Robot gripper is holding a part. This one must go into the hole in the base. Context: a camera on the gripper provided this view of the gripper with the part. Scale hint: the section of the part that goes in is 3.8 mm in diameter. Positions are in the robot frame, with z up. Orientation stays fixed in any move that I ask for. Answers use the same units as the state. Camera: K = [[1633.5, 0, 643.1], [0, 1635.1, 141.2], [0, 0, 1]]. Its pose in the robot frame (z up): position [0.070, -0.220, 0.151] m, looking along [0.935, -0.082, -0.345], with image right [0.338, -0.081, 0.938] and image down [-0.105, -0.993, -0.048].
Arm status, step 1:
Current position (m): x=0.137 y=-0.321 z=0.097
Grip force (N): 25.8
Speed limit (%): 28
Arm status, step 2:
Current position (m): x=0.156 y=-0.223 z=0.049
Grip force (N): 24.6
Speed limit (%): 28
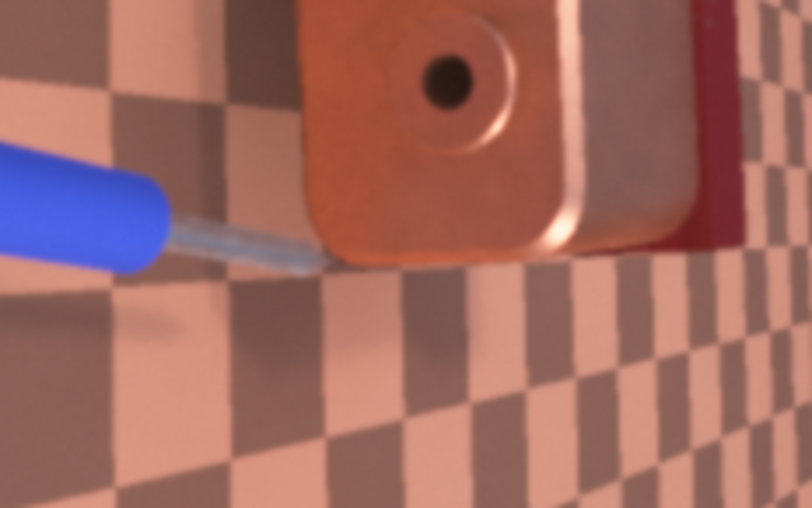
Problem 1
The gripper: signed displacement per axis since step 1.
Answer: x=0.019 y=0.098 z=-0.048
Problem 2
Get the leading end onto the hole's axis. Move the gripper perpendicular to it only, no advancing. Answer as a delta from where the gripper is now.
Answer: x=0.002 y=0.020 z=0.016
